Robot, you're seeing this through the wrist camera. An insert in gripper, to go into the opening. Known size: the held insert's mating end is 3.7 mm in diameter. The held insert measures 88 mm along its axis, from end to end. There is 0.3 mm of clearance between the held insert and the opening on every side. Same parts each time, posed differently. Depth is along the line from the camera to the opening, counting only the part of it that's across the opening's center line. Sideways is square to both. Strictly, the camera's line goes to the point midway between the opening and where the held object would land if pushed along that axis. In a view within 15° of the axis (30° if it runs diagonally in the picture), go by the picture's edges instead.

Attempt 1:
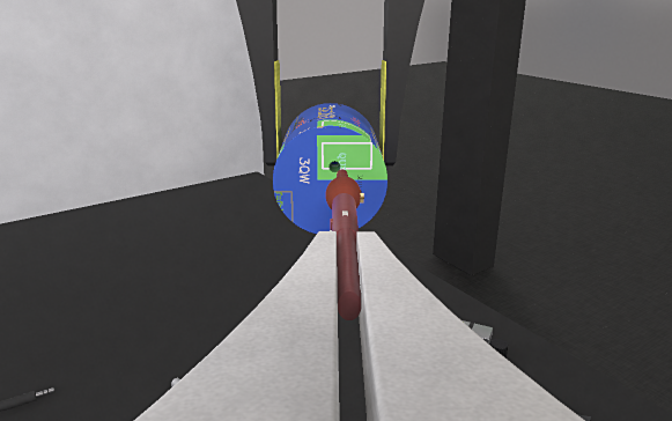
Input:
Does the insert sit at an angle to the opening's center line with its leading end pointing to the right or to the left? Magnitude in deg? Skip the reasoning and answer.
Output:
0 deg
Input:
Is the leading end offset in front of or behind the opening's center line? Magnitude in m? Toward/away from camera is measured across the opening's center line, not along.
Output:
behind, 0.0001 m
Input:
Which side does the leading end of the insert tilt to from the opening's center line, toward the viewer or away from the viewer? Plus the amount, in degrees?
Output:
0 deg
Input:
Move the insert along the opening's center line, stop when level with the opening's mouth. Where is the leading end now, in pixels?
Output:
(341, 166)

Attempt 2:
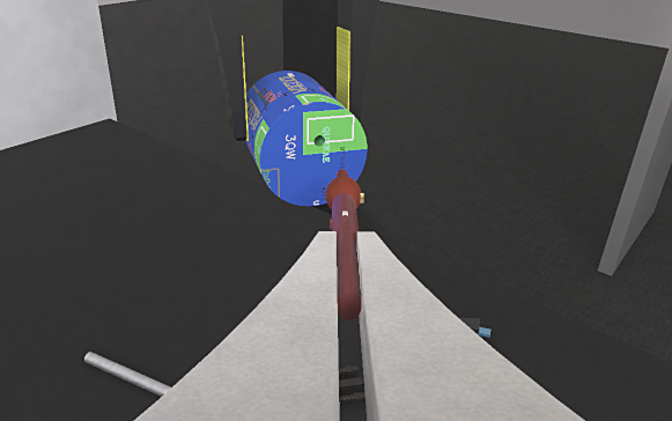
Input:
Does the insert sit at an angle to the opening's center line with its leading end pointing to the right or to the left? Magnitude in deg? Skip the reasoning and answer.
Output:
right, 17 deg
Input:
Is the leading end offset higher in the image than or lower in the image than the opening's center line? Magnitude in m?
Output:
lower, 0.0048 m
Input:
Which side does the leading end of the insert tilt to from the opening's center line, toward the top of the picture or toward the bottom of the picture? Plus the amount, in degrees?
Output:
down, 7 deg
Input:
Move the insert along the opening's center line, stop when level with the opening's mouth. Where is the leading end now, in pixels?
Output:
(325, 152)

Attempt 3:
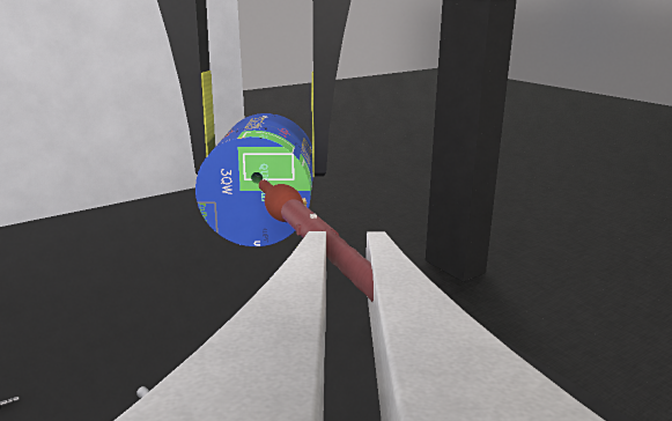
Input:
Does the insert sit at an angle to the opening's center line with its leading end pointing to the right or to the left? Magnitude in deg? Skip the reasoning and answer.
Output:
left, 19 deg
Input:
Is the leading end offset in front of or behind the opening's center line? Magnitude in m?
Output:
in front, 0.0023 m
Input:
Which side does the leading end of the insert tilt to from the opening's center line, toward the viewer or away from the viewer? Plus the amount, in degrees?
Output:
away, 11 deg
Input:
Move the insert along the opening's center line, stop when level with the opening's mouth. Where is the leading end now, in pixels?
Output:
(267, 175)
